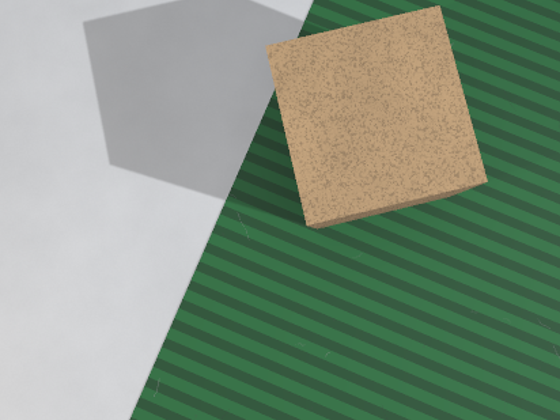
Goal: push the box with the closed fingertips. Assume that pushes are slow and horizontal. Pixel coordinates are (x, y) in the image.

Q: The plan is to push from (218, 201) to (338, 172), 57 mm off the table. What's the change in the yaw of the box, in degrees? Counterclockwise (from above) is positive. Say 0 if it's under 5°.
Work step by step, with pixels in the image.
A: In the image, it goes mostly right.
The center of mass is at (370, 131). Projected to the push's height, it's at (371, 127).
The push's line passes below the center of mass.
Pushing right, below the center of mass, turns it counterclockwise.
Answer: 18
